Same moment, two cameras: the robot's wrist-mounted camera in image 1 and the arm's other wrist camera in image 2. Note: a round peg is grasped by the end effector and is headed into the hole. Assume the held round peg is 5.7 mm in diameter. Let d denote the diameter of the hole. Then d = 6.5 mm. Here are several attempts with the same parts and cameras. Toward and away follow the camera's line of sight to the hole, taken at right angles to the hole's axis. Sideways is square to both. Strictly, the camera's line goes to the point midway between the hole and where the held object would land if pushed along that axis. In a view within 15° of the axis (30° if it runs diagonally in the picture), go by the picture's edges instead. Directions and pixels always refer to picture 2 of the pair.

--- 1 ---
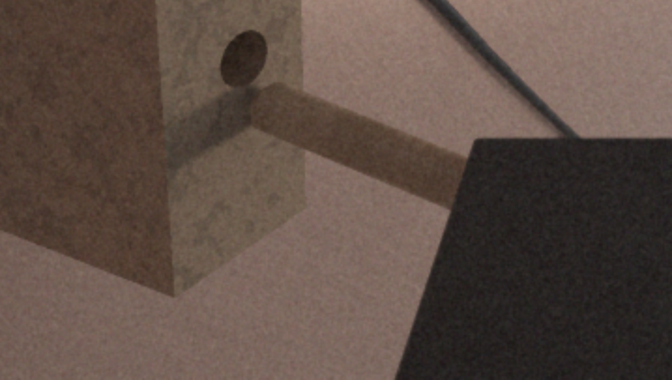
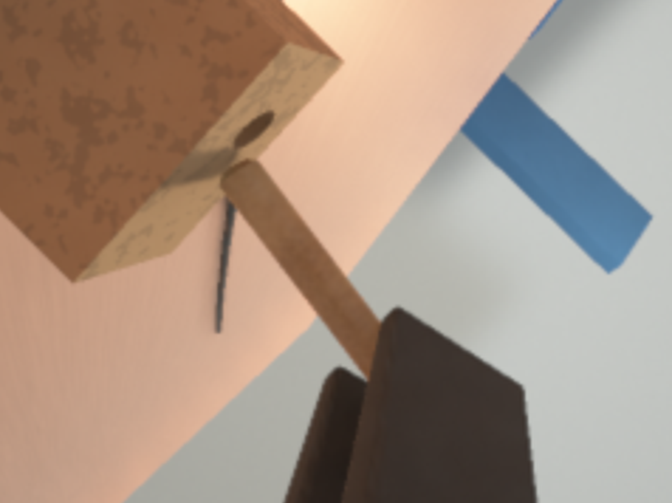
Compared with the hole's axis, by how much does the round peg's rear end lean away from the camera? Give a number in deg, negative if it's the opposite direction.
+8
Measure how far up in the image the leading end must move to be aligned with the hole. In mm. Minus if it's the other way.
+5
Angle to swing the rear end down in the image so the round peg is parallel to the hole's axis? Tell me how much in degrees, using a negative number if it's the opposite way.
-8
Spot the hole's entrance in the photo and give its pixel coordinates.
(254, 130)
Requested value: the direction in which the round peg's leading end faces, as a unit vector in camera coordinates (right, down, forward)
[-0.59, -0.81, -0.06]

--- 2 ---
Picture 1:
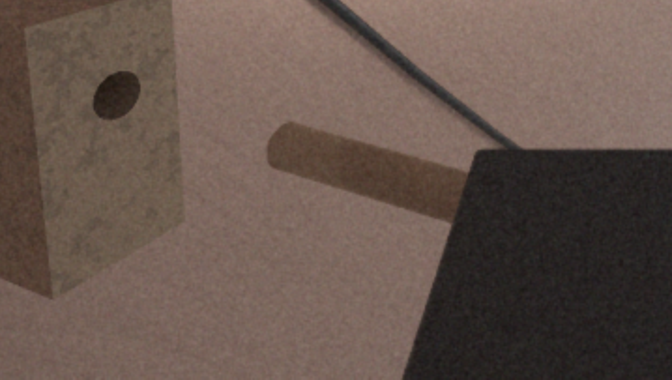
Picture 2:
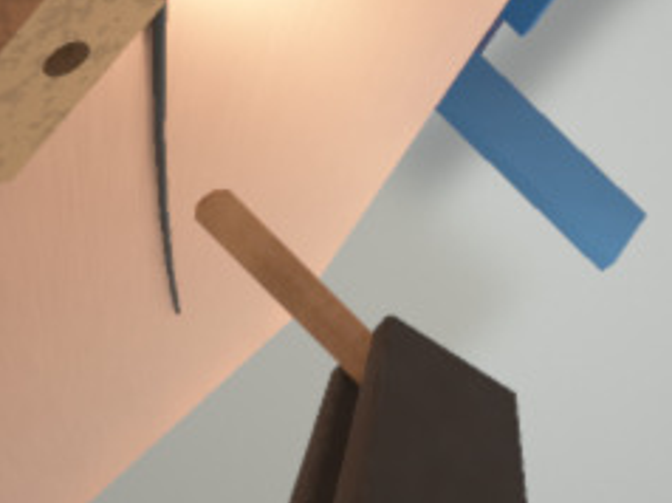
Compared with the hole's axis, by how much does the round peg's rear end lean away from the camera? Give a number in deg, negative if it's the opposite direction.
0
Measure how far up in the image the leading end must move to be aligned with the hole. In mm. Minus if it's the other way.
0
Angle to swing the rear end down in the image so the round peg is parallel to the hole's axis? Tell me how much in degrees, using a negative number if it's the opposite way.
0
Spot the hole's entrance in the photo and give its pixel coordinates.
(66, 59)
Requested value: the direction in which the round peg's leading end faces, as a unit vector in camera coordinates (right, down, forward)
[-0.72, -0.70, 0.04]

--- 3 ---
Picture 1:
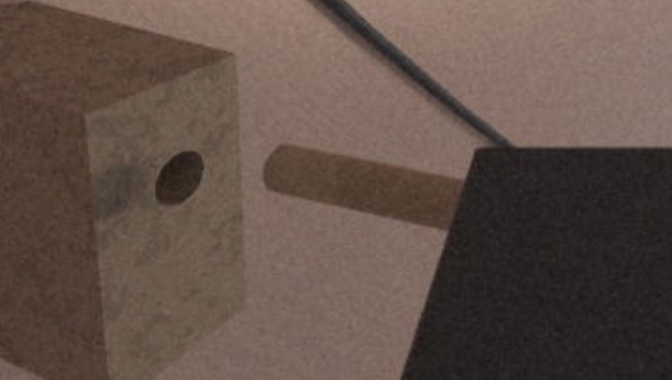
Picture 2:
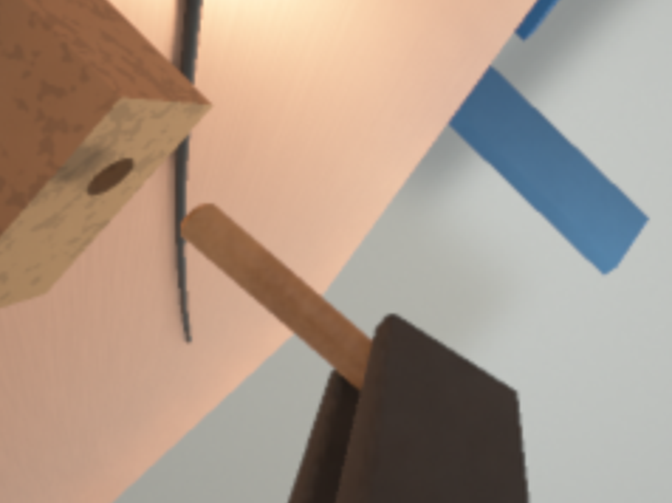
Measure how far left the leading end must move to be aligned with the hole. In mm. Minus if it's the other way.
+4
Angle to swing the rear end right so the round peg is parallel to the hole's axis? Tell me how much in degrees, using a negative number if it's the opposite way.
-4
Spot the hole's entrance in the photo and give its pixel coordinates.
(110, 176)
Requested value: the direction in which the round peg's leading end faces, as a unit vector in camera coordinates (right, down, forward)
[-0.76, -0.65, 0.02]

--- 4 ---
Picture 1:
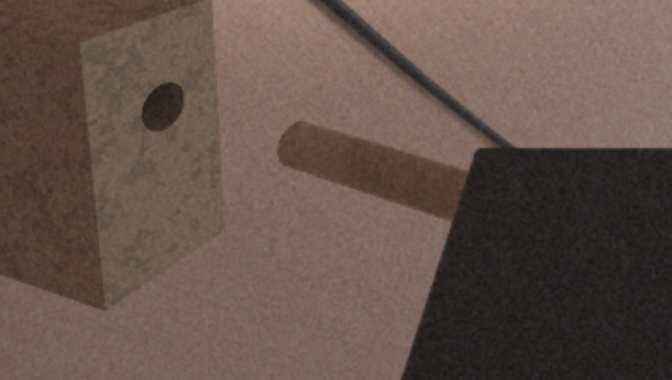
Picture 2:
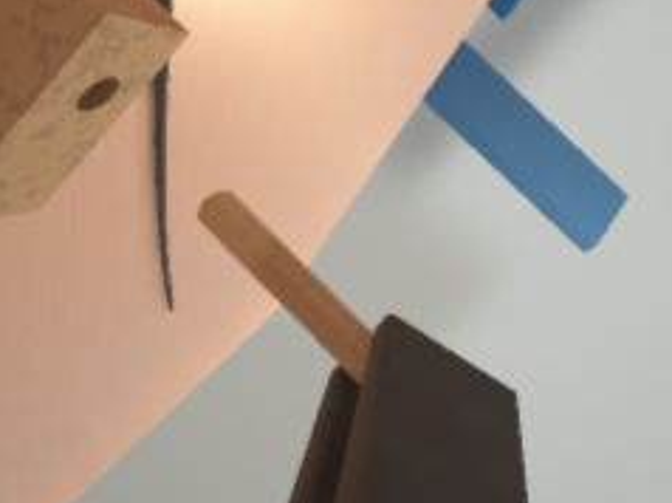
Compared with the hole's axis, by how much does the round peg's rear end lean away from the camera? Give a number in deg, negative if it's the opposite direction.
-5
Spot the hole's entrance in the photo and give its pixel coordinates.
(98, 94)
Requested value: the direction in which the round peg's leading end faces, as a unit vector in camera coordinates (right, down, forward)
[-0.72, -0.69, 0.09]

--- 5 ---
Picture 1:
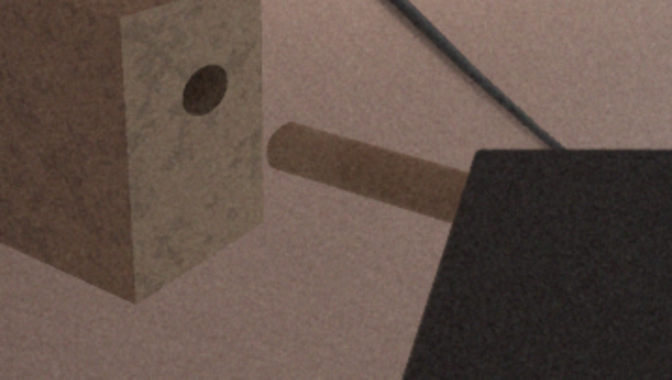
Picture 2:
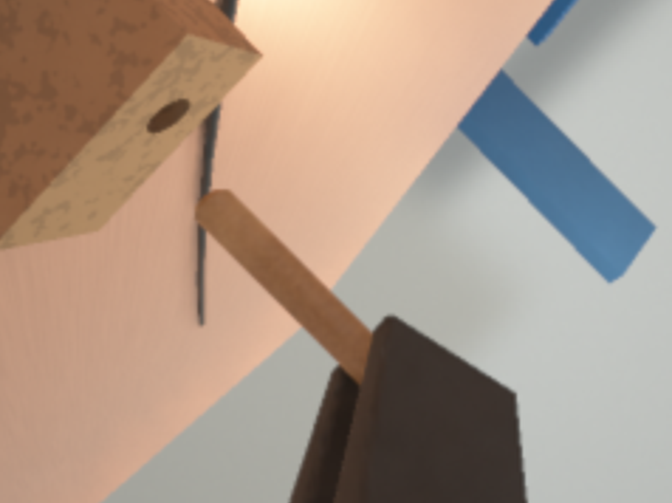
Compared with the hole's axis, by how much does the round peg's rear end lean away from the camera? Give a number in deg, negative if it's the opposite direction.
0
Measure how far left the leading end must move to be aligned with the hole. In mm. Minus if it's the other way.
-4
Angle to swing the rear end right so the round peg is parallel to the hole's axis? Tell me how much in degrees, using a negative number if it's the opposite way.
-2
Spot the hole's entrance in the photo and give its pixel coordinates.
(168, 116)
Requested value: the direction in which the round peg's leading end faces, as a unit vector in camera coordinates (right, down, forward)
[-0.72, -0.70, 0.04]

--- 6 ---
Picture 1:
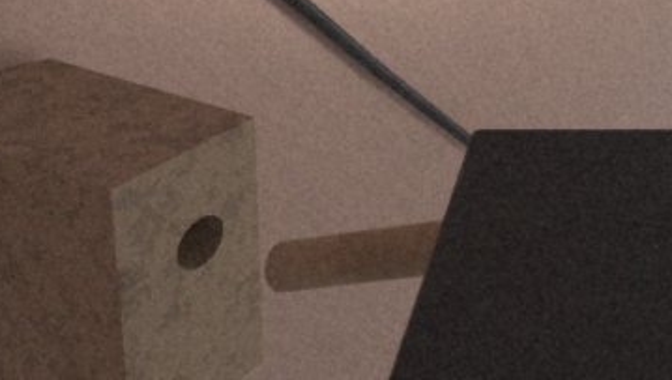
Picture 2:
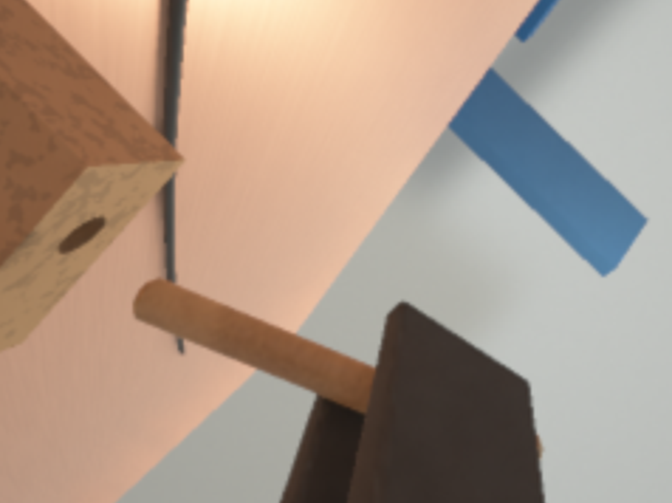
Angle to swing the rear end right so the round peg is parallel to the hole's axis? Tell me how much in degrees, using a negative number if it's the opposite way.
-21
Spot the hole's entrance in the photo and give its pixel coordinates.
(82, 235)
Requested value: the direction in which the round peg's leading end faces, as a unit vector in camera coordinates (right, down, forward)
[-0.92, -0.40, -0.05]
